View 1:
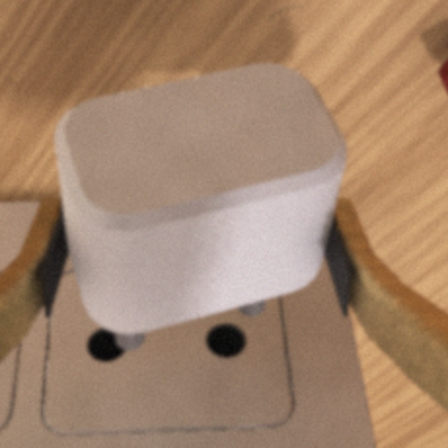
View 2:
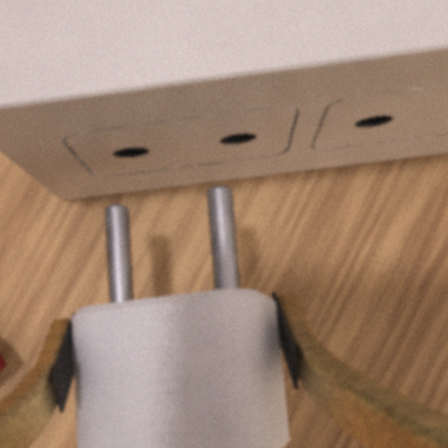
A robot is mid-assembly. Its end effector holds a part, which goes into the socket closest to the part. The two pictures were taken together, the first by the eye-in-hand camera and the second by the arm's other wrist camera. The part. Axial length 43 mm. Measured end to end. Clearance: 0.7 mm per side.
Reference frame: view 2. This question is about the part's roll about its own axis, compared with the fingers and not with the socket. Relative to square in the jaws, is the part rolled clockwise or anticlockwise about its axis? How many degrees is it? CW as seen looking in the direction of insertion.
18 degrees anticlockwise
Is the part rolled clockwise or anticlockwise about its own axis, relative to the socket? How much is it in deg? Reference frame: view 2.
16 degrees anticlockwise
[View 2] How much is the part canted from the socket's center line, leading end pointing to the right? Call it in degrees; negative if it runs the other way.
2
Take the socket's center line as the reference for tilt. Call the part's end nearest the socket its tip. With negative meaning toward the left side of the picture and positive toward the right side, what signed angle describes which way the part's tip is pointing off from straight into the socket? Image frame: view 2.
+2°
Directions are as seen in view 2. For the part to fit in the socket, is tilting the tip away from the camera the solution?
No
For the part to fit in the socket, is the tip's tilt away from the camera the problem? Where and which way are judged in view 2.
Yes
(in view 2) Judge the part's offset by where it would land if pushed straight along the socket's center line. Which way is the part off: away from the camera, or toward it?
toward
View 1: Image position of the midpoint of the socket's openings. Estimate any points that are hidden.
[166, 342]
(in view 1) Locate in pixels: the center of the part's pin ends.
[191, 322]
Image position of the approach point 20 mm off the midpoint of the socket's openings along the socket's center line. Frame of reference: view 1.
[163, 264]
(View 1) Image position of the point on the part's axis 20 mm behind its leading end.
[195, 246]
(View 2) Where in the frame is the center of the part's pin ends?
[166, 198]
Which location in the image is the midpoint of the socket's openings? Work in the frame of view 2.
[184, 145]
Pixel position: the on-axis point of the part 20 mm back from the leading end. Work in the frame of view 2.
[174, 314]
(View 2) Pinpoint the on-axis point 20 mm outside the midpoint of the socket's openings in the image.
[196, 257]
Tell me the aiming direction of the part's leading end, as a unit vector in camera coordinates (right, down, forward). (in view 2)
[-0.07, -0.98, 0.19]
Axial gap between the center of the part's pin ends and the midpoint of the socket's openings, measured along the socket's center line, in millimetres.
9.5 mm
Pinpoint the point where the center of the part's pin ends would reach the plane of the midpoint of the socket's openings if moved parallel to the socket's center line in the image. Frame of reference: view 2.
[160, 144]
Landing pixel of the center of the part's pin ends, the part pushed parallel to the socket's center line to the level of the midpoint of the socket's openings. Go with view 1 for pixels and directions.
[191, 356]
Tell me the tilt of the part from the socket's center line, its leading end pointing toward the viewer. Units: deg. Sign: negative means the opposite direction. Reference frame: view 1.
-5
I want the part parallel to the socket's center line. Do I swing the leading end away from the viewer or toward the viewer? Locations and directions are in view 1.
Toward
